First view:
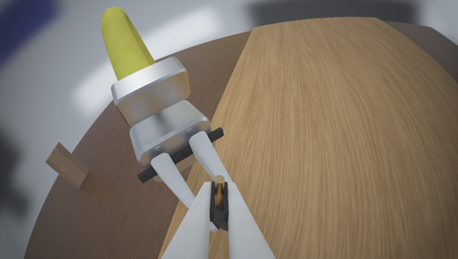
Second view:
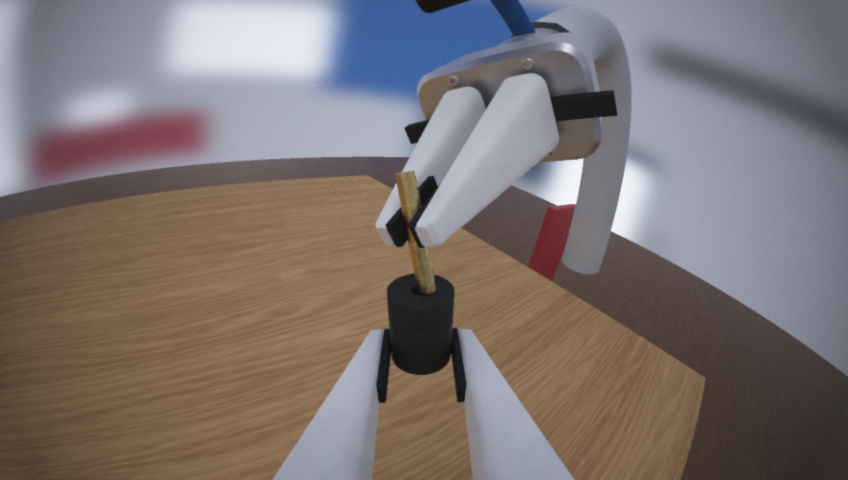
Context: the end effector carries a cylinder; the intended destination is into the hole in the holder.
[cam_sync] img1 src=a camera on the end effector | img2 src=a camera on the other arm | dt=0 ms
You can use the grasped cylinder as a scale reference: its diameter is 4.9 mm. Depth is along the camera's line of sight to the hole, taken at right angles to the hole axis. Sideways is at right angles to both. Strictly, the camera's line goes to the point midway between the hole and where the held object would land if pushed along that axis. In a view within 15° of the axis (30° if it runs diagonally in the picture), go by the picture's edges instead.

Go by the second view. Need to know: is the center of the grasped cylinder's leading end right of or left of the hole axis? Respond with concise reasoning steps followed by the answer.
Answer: Tip at [427, 290], hole at [420, 289]
Gap along the axis ≈ 0.6 mm
Pushed straight in, it lands at [427, 292]
Its miss has a component of 6.7 px right
Scale that way ≈ 3.74 px/mm
Offset = 6.7 / 3.74 = 1.8 mm
So: Right
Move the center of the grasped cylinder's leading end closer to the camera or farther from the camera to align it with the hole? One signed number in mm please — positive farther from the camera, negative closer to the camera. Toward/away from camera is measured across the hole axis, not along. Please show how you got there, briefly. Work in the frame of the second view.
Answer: The second view: tip at [427, 290], hole at [420, 289]
The first view: tip at [219, 206], hole at [222, 206]
Let g be the gap along the axis, d the offset away from the second view's camera, and s the offset to the right in the second view
s ≈ 1.8 mm
In the second view it looks -0.1 mm out along the axis: 0.85 g + 0.53 d - 0.01 s = -0.1
In the first view it looks 1.0 mm out along the axis: 0.47 g - 0.86 d - 0.17 s = 1.0
Solving: g = 0.6 mm, d = -1.2 mm
So: 1.2
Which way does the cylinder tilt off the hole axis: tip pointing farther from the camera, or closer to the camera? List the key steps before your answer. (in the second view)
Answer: If it were straight, the cylinder would be seen about 58° from end-on
It's seen about 66° from end-on
Its tail end leans 66 - 58 = 8° farther from the camera, so its tip points closer to the camera
So: Closer
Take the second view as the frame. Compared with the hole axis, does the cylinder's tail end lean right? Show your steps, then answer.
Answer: Tip at [427, 290]
30 mm back along its center line: [405, 177]
If it were straight, that would be at [427, 177]
The difference has a component of 22.4 px left
At about 4.25 px/mm, that's 22.4 / 4.25 = 5.3 mm
Its tail end leans asin(5.3 / 30) = 10° that way, so its tip points right
So: No
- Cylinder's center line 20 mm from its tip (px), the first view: [219, 190]
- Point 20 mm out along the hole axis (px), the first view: [215, 190]
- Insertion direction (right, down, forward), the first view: [0.17, 0.76, 0.62]
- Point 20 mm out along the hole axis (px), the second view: [420, 219]
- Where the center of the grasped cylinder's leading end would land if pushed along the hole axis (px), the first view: [219, 206]
